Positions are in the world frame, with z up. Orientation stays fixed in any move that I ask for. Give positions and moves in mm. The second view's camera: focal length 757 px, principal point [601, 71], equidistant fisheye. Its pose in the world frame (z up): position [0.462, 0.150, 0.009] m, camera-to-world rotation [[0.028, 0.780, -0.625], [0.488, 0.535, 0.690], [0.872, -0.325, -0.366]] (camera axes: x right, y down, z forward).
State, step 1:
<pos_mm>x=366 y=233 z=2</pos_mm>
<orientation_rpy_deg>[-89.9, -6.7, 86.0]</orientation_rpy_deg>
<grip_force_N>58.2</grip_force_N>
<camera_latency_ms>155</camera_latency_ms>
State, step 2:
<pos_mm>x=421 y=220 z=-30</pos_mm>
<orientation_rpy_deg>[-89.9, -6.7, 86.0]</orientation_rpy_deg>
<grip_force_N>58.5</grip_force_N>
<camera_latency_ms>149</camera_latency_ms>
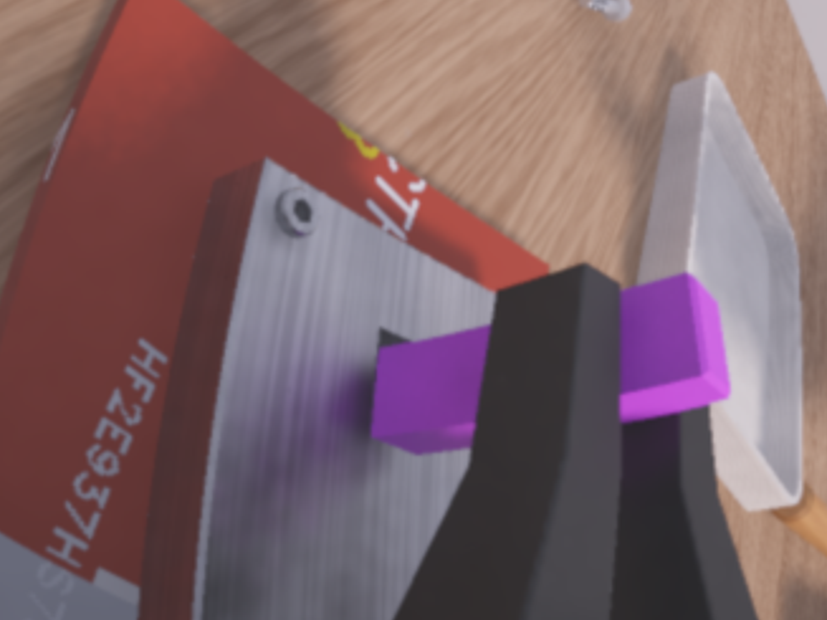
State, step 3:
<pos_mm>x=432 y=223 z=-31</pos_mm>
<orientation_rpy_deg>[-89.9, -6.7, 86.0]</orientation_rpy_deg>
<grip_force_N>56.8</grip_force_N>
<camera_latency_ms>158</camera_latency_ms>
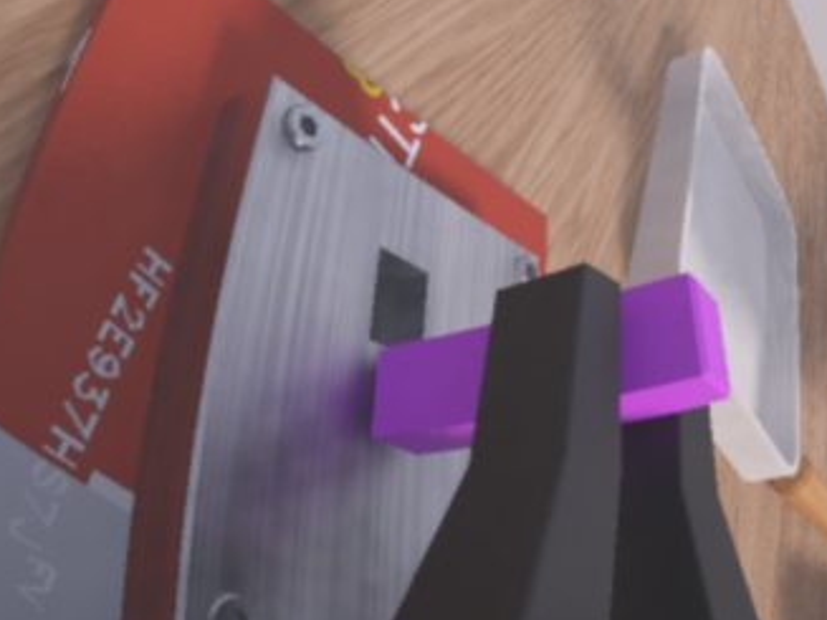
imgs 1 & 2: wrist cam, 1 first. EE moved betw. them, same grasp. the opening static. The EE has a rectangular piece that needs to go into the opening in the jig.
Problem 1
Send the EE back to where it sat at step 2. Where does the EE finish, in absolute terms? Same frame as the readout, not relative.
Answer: x=421 y=220 z=-30
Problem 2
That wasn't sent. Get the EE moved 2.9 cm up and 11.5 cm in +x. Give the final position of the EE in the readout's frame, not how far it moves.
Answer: x=547 y=223 z=-2
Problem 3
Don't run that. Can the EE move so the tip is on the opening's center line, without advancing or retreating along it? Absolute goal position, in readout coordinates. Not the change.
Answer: x=418 y=223 z=-31
